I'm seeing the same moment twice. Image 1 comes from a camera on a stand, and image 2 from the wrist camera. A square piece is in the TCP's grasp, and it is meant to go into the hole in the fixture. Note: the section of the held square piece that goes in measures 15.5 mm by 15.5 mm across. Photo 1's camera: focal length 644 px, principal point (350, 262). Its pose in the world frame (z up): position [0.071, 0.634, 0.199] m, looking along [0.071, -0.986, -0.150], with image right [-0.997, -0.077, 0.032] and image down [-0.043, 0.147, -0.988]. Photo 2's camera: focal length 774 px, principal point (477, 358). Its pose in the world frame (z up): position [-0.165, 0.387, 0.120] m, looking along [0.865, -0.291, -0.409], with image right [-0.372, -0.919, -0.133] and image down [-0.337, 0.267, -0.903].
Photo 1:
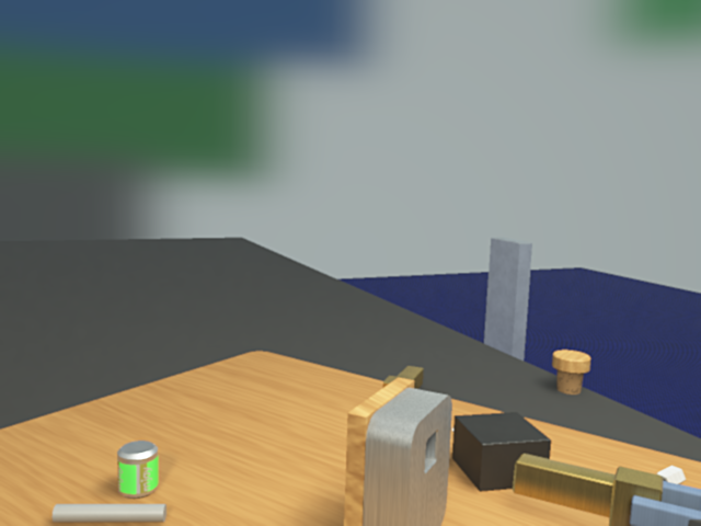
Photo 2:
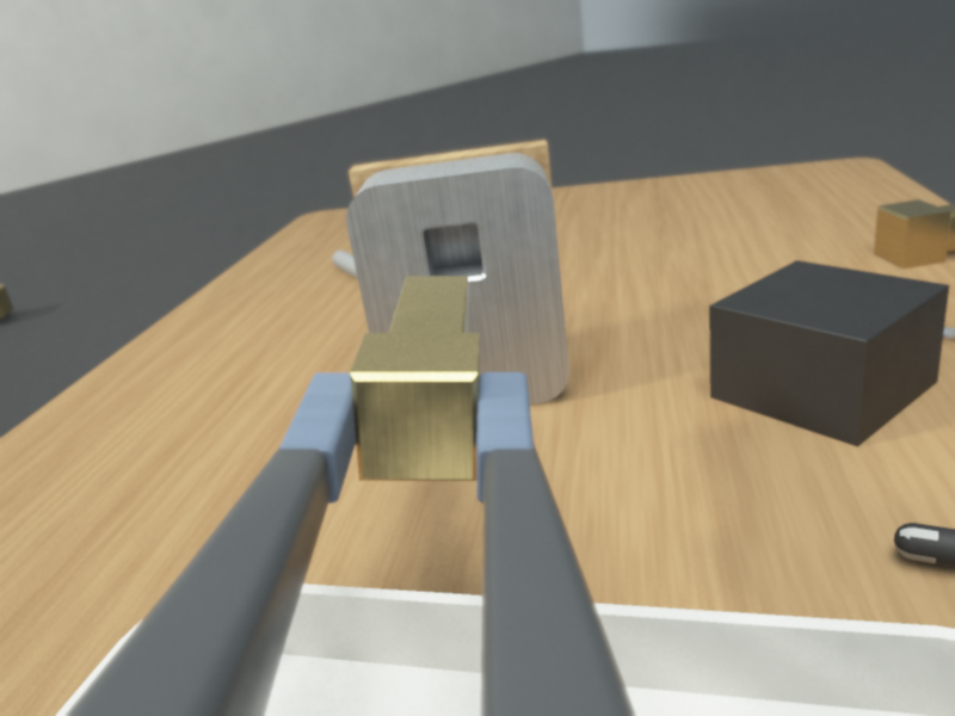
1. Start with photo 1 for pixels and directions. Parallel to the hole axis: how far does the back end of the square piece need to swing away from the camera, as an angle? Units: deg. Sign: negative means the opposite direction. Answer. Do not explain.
0.0
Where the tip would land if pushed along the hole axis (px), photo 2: (446, 252)
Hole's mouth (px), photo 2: (453, 253)
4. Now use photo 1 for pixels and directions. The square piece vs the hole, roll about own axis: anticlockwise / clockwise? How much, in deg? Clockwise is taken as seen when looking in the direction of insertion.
Clockwise, 7.2°
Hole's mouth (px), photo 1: (431, 451)
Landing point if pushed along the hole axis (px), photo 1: (430, 451)
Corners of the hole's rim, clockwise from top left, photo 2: (421, 230), (477, 223), (484, 276), (430, 282)
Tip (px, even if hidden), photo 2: (437, 304)
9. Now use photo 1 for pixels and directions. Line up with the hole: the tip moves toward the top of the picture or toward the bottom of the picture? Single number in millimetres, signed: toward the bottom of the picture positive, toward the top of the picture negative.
-0.3
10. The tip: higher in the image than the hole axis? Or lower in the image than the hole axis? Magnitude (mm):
Lower, 0.3 mm
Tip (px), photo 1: (516, 472)
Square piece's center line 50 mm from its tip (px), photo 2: (421, 397)
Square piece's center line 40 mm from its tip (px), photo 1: (605, 493)
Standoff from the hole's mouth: 44.2 mm
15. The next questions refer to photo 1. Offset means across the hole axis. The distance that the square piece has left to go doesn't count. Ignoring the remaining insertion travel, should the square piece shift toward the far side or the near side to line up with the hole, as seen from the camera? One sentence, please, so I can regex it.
It should shift toward the far side.
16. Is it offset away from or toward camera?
Toward
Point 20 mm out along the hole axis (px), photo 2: (450, 274)
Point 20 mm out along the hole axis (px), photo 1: (469, 460)
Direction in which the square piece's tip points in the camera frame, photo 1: [-0.89, -0.10, 0.45]
